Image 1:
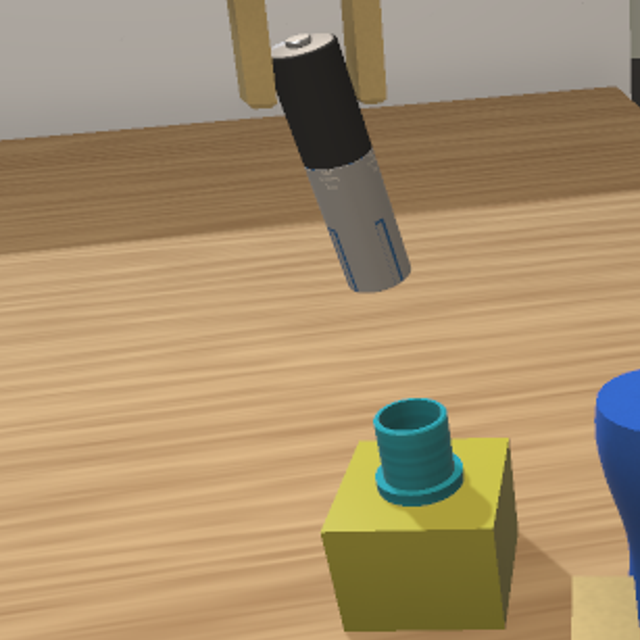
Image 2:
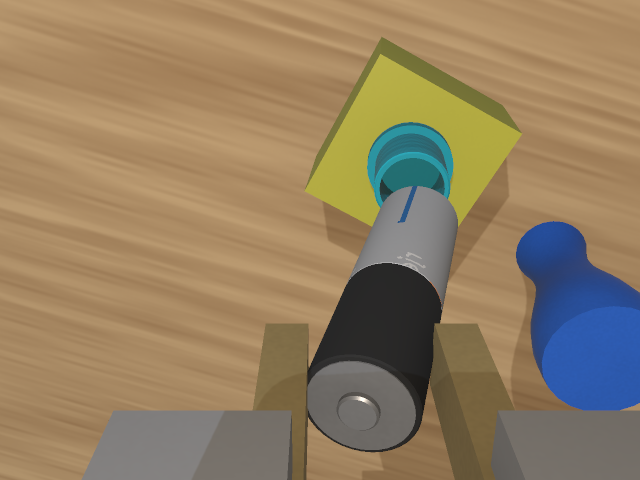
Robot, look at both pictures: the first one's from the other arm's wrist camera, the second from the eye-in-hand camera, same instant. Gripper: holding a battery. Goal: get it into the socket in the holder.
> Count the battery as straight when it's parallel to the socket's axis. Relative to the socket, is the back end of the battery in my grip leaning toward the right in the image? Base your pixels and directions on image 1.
No
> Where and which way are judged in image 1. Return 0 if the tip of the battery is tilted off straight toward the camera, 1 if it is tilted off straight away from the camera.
1
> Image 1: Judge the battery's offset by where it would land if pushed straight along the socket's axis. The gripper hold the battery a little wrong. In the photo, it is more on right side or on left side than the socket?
Left side
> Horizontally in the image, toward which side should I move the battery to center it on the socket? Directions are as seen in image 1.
The right.
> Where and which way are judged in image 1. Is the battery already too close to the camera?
No
